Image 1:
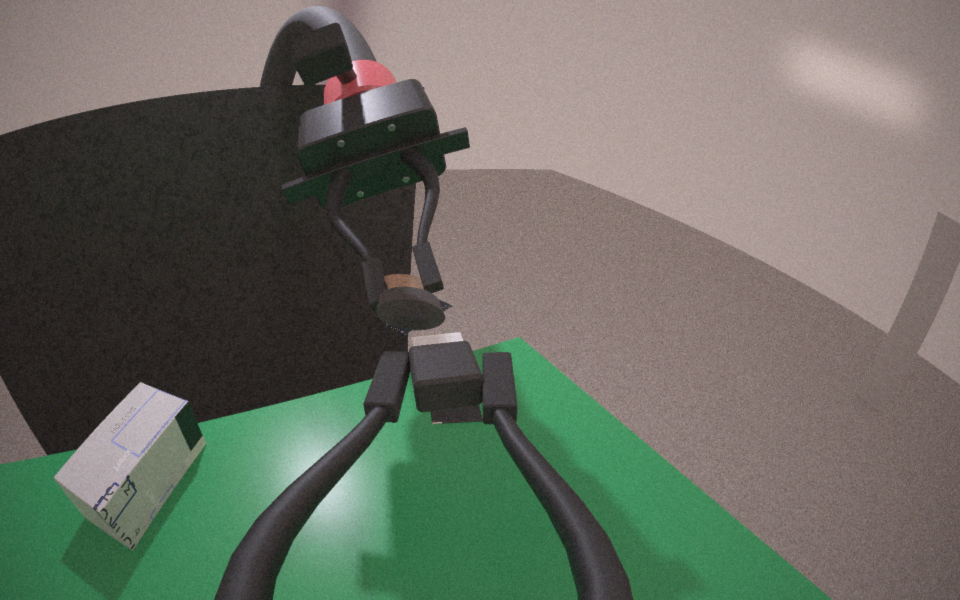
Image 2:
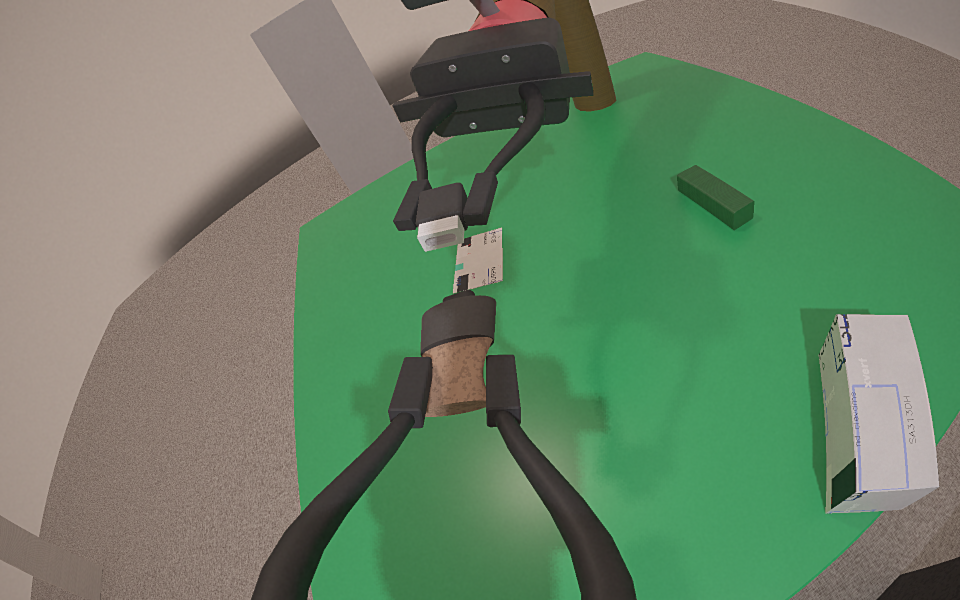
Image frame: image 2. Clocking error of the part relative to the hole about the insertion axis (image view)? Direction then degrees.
CCW 12 deg
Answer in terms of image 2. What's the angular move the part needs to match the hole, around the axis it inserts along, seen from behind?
12 degrees clockwise
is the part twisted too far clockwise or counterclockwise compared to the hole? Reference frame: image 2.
counterclockwise
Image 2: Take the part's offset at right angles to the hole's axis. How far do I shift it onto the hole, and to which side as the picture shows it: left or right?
7.8 mm to the left
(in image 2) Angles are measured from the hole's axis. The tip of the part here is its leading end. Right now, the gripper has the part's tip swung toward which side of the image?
Right
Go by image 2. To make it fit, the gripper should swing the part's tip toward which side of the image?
Left
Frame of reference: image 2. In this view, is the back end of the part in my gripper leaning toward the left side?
Yes
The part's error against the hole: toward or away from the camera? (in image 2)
Away
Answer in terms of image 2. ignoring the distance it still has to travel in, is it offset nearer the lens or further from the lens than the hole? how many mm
further from the lens, 1.3 mm
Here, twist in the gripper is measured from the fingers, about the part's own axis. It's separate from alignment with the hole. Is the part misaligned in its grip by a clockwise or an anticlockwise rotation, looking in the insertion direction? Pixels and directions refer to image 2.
Anticlockwise
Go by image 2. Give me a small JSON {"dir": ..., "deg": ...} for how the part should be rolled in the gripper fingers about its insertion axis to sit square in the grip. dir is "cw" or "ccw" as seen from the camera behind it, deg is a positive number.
{"dir": "cw", "deg": 26}
